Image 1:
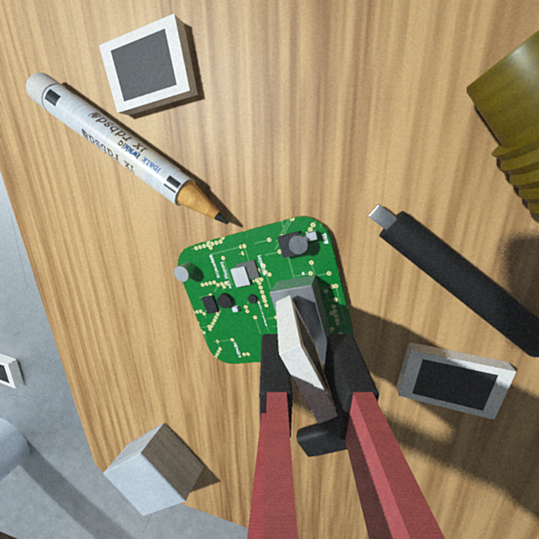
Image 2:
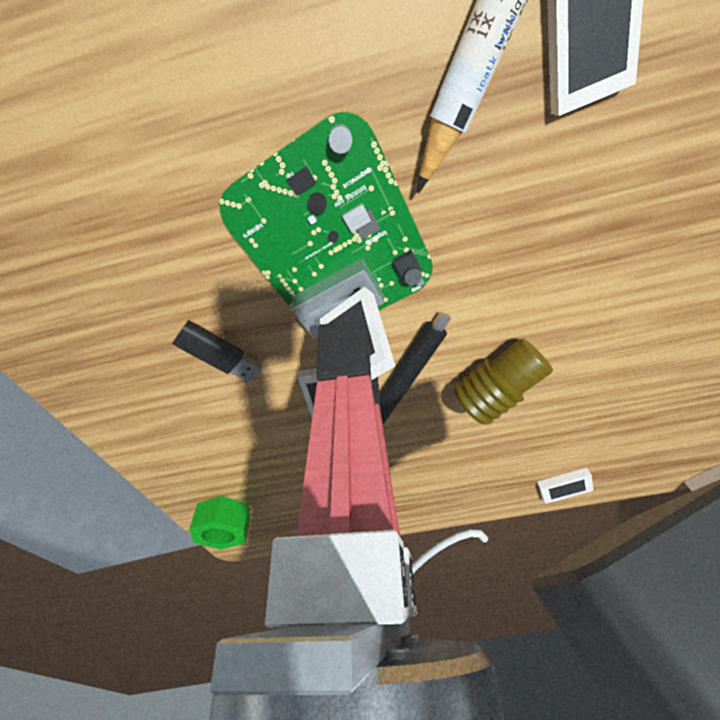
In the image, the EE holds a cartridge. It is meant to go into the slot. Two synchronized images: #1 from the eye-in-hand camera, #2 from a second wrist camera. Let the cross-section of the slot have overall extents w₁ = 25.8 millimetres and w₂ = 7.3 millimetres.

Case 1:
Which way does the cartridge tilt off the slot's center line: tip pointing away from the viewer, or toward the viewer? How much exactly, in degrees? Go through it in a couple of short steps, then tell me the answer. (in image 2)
If it were straight, the cartridge would be seen about 30° from end-on
It's seen about 46° from end-on
Its rear end leans 46 - 30 = 16° away from the viewer, so its tip points toward the viewer
=> Toward, 16°

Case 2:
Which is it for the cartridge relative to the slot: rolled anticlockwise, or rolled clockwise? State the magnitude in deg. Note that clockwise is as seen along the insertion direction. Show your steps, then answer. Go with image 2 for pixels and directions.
Across its tip, its midline runs from (324, 321) to (369, 290)
Matched to the slot, that would run from (321, 319) to (371, 293)
So it's rolled about 11° anticlockwise
=> Anticlockwise, 11°

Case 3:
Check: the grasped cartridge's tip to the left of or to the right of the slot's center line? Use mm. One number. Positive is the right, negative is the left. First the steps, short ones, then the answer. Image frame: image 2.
Tip at (346, 306), slot at (337, 306)
Gap along the axis ≈ 3.9 mm
Pushed straight in, it lands at (345, 302)
Its miss has a component of 8.7 px to the right
Scale that way ≈ 2.32 px/mm
Offset = 8.7 / 2.32 = 3.8 mm
=> 3.8

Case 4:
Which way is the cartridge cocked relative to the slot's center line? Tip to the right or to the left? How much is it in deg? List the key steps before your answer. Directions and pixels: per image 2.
Tip at (346, 306)
10 mm back along its center line: (350, 324)
If it were straight, that would be at (346, 319)
The difference has a component of 3.6 px to the right
At about 2.48 px/mm, that's 3.6 / 2.48 = 1.5 mm
Its rear end leans asin(1.5 / 10) = 9° that way, so its tip points to the left
=> Left, 9°

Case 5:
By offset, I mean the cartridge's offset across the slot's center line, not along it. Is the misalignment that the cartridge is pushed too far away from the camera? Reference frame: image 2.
No

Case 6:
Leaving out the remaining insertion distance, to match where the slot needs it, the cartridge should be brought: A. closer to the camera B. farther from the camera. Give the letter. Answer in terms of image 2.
B

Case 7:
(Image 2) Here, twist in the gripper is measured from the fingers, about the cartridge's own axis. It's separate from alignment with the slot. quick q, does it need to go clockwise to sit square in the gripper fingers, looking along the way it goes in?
yes

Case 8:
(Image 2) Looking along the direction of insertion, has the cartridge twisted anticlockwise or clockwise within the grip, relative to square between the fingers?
anticlockwise
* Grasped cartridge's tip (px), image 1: (296, 324)
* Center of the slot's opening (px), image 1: (301, 328)
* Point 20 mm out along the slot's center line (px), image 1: (290, 358)
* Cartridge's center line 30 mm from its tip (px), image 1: (306, 370)
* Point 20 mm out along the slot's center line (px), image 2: (337, 332)
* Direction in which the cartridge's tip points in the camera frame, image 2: [-0.19, -0.80, 0.57]
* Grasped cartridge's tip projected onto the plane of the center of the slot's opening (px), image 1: (298, 319)
